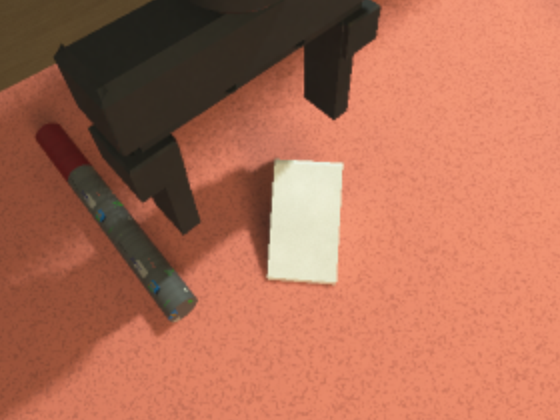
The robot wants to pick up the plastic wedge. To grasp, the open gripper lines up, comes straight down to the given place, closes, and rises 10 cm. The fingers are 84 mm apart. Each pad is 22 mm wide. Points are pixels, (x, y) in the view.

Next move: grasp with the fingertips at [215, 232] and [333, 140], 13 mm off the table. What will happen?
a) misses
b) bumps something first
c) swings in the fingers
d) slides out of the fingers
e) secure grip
d
